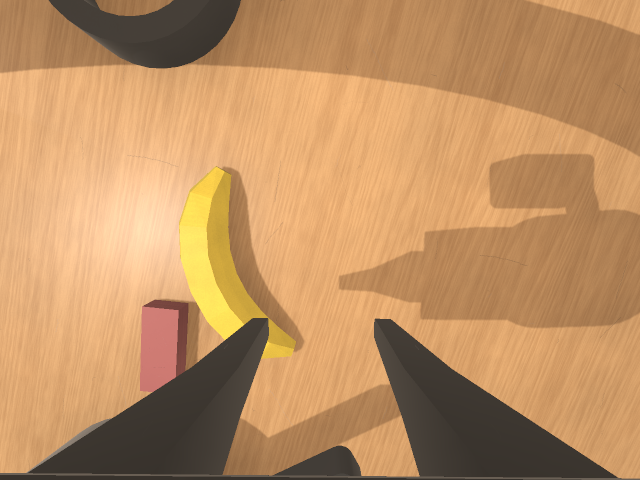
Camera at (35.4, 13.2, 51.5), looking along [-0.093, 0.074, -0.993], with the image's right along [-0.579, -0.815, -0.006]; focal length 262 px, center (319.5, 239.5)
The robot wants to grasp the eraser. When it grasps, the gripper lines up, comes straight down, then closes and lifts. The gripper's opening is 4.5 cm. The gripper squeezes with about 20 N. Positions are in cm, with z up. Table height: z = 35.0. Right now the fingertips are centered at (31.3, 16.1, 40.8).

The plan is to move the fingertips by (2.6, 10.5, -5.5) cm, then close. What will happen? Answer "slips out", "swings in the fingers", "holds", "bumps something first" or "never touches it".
holds

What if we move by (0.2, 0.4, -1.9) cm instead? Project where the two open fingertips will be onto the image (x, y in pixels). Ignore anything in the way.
(268, 311) and (358, 311)

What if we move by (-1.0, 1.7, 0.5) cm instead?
(248, 372) and (356, 372)

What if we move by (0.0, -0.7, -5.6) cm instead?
(294, 281) and (365, 281)

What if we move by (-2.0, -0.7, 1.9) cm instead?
(305, 382) and (429, 382)

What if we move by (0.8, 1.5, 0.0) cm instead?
(230, 330) and (335, 331)

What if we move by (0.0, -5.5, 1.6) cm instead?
(384, 261) and (512, 262)

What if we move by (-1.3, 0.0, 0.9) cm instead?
(283, 361) and (396, 362)

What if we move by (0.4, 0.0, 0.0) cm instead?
(262, 318) and (368, 319)
